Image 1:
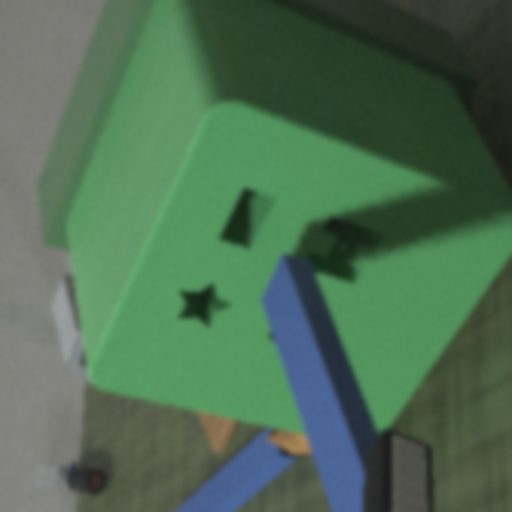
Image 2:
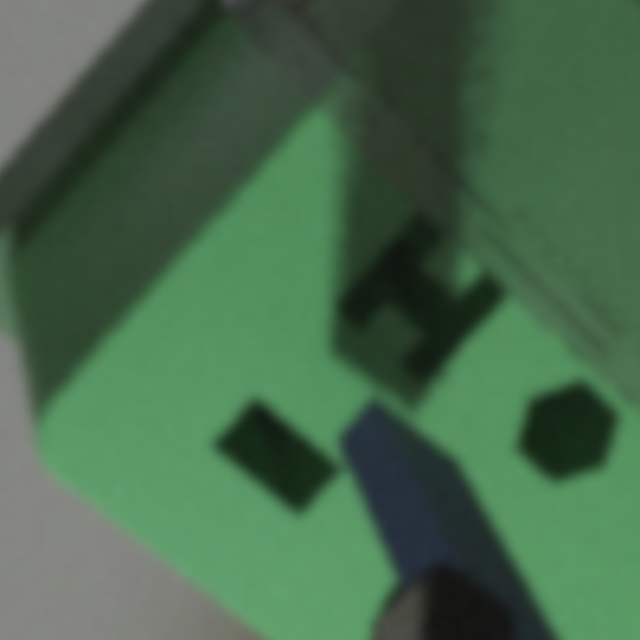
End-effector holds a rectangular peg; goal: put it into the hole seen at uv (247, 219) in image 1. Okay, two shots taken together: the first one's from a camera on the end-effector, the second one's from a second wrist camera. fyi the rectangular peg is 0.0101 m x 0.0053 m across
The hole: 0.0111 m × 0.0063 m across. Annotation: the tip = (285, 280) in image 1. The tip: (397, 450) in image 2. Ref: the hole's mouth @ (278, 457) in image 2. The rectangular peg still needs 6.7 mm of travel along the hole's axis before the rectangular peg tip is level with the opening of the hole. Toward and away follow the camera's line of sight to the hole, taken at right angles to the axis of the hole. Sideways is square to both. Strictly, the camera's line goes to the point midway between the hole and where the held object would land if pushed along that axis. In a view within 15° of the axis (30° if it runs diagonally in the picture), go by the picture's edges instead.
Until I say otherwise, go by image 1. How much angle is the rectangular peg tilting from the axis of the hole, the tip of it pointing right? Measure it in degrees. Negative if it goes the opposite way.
-1
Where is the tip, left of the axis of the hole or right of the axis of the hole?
right
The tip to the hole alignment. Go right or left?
left
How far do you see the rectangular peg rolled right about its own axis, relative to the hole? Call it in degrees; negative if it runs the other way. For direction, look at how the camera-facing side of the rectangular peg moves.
-3
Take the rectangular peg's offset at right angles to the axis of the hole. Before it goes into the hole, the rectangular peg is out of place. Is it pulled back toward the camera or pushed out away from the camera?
Pushed out
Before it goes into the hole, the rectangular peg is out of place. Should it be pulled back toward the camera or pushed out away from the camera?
Pulled back
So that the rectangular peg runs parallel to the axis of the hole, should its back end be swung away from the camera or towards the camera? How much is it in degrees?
2° away
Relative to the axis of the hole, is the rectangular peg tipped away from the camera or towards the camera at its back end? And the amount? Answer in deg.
2° towards
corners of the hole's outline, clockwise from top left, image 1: (244, 186), (277, 198), (250, 249), (217, 239)
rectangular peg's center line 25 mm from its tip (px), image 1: (318, 371)
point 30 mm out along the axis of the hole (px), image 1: (282, 331)
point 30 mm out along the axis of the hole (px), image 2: (334, 588)
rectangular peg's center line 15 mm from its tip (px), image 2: (426, 508)
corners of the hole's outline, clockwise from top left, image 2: (255, 395), (344, 468), (299, 518), (209, 445)
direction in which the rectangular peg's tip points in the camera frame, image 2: [-0.23, -0.45, 0.86]
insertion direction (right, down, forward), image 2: [-0.26, -0.46, 0.85]
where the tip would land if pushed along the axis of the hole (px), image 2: (382, 424)
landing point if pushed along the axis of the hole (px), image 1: (277, 257)
